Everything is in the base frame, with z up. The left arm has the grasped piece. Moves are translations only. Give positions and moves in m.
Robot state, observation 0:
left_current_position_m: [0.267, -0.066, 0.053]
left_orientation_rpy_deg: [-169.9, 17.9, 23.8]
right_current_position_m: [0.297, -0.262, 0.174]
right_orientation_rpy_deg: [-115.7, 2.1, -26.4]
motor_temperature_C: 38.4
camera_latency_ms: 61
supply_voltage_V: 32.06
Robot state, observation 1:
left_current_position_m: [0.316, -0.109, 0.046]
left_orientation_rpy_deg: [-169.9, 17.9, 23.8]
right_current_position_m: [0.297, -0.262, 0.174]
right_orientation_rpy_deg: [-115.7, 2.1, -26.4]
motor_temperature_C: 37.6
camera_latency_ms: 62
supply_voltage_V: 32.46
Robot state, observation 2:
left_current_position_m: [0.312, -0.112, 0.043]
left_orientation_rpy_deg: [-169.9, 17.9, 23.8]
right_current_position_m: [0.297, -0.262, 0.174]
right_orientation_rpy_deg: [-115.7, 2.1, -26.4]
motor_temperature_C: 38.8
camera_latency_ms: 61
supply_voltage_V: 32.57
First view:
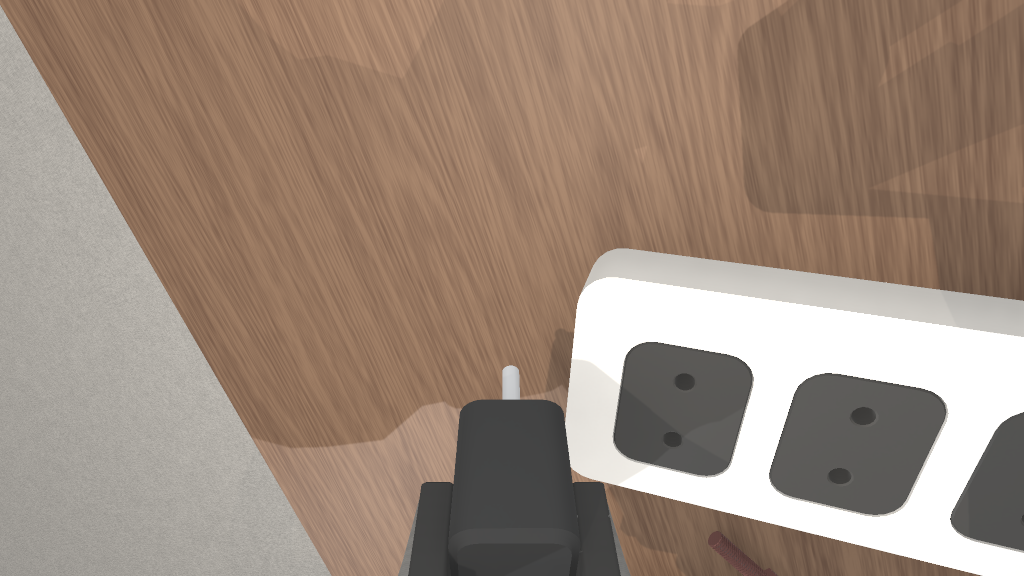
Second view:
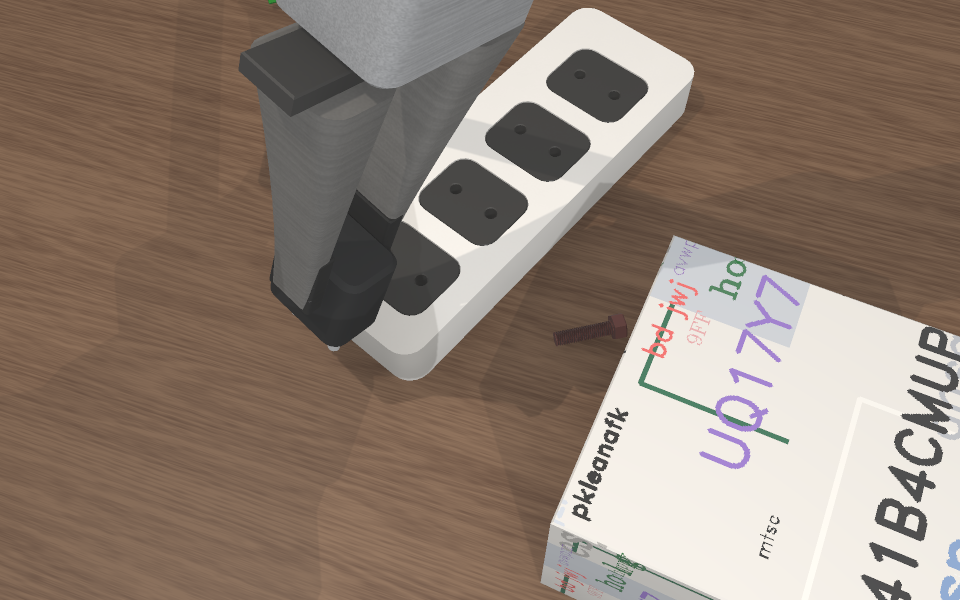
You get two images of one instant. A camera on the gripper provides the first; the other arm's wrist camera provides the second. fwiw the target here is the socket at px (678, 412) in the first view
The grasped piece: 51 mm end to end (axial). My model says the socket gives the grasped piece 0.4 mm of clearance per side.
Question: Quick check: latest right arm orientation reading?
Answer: [-115.7, 2.1, -26.4]

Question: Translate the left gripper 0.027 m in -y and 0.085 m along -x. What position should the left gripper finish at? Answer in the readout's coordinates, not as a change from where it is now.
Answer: [0.227, -0.139, 0.043]

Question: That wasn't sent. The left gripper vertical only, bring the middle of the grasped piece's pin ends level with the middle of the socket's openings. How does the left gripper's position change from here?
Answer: [0.000, 0.000, -0.010]
